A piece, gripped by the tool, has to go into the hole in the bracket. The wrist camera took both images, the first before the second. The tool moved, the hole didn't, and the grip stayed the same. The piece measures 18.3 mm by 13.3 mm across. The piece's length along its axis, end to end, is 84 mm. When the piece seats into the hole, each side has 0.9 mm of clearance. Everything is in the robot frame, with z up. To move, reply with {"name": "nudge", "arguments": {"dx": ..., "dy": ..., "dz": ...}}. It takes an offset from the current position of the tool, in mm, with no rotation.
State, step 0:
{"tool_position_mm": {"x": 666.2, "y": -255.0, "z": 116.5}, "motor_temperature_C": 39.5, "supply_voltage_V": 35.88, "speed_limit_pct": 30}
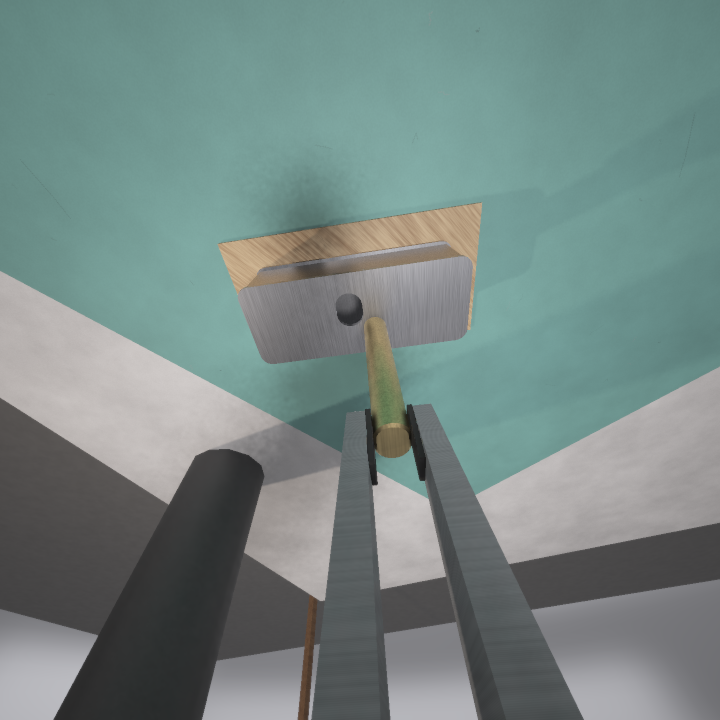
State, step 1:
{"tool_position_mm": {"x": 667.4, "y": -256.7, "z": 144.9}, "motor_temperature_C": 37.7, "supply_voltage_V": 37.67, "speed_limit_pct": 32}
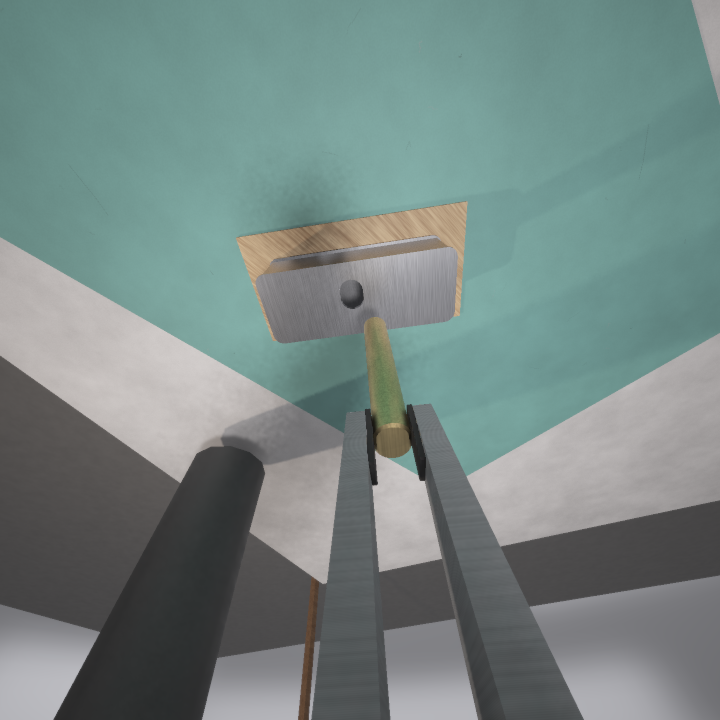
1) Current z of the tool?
144.9 mm
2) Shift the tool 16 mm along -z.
{"name": "nudge", "arguments": {"dx": 0.0, "dy": 0.0, "dz": -16.0}}
